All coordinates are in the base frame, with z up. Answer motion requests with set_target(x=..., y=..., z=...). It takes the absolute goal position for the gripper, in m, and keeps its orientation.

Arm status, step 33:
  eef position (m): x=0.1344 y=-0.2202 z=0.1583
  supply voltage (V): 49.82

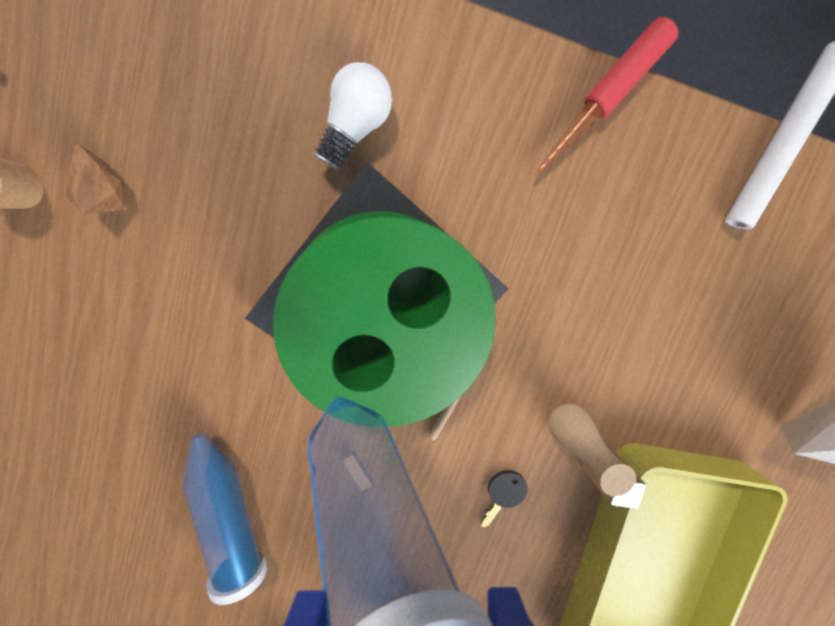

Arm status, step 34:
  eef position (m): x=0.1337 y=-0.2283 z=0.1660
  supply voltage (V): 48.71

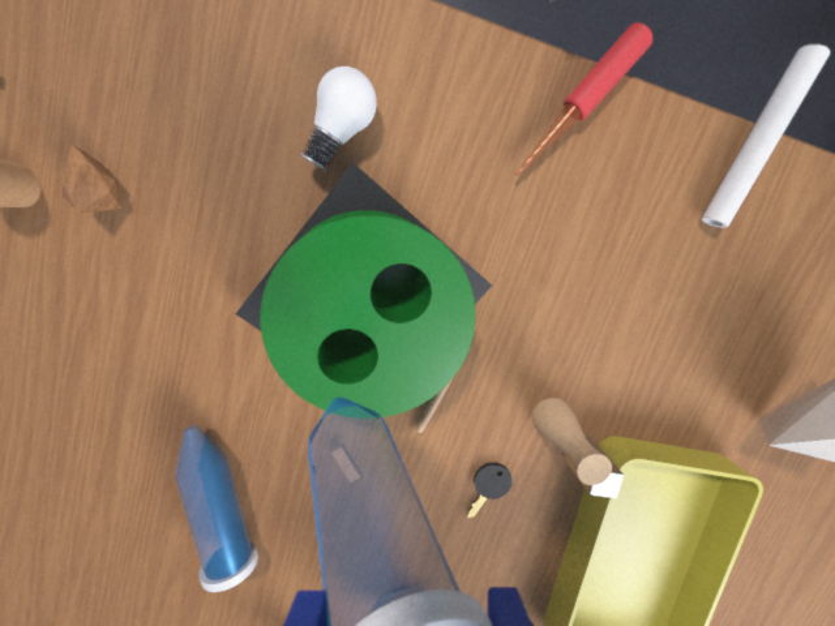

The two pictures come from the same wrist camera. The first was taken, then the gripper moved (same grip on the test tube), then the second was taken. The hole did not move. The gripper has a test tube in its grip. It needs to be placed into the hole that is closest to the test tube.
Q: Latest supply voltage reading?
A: 48.71 V
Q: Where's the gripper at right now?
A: x=0.1337 y=-0.2283 z=0.1660
